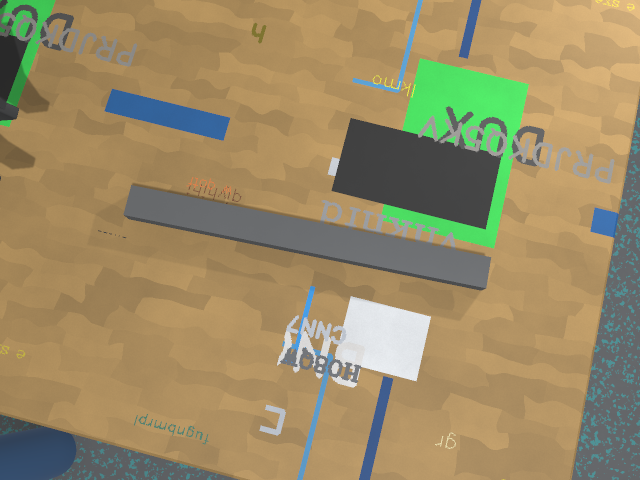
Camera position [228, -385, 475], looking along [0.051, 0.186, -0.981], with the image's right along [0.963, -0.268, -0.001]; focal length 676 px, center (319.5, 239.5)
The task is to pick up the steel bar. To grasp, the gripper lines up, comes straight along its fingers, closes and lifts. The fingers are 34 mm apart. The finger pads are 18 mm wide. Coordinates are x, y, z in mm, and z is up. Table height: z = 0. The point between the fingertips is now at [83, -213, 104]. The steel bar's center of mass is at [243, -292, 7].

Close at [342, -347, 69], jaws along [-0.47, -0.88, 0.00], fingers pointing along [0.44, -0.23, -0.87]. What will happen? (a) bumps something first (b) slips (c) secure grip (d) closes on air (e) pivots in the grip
d
